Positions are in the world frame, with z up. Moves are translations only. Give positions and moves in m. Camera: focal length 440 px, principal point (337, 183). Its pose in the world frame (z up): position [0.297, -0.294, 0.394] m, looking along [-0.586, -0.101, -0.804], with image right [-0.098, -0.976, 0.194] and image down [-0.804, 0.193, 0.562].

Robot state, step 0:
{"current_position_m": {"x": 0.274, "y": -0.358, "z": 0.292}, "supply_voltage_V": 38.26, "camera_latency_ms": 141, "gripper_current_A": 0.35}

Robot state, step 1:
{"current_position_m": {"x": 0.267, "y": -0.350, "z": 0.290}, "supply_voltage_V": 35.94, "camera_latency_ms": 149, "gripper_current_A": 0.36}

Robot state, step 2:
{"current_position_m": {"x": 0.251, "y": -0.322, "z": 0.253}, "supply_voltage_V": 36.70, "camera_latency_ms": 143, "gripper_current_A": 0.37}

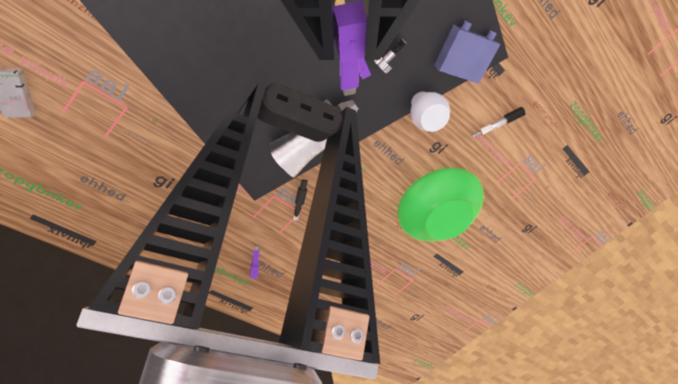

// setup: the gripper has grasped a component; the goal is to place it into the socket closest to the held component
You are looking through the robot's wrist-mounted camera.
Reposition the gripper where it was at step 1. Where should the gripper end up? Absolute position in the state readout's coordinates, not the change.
{"x": 0.267, "y": -0.350, "z": 0.290}
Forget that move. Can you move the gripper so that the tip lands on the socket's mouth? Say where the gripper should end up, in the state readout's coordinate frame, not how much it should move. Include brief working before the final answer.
Now at {"x": 0.251, "y": -0.322, "z": 0.253}
Move by {"x": -0.015, "y": 0.008, "z": -0.012}
x: 0.251 - 0.015 = 0.236
y: -0.322 + 0.008 = -0.314
z: 0.253 - 0.012 = 0.241
So: {"x": 0.236, "y": -0.314, "z": 0.241}
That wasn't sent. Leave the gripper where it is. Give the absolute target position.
{"x": 0.251, "y": -0.322, "z": 0.253}
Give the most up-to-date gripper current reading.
0.37 A
